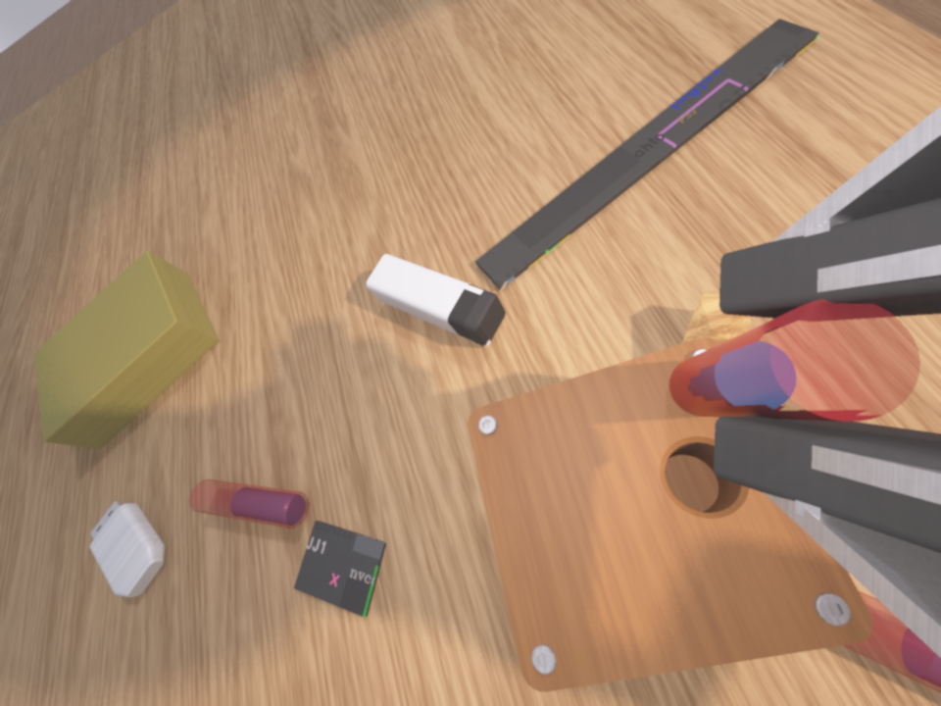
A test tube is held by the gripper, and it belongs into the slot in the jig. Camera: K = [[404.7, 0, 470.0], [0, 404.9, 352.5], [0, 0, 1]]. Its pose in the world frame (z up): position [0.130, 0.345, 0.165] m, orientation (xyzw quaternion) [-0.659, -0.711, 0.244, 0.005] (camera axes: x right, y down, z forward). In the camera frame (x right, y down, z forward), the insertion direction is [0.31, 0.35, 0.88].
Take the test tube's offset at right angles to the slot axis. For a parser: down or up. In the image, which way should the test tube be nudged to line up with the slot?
down
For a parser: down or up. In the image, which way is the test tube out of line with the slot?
up
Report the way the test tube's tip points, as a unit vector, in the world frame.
[-0.22, -0.10, -0.97]
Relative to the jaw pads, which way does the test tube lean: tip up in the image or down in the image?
down
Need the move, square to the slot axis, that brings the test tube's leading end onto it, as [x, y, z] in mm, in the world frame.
[19.4, -0.2, 0.0]
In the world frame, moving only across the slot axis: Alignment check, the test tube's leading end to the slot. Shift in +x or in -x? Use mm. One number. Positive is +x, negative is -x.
+19
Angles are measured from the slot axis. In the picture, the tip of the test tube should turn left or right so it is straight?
right
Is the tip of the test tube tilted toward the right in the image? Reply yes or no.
no
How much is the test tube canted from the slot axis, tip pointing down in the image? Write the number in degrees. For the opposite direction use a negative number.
-13.2
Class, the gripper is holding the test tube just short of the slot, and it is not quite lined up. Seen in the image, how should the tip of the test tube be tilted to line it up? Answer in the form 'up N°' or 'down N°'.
down 13.2°
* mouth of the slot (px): (703, 476)
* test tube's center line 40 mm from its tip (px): (793, 367)
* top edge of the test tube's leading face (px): (696, 360)
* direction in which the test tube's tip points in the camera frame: [0.24, 0.14, 0.96]
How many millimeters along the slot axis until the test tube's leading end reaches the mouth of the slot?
Unclear when looking along the axis: roughly 0 to 5 mm. A side view would settle it.
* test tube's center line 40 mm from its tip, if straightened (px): (754, 305)
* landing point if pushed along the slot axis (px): (699, 388)
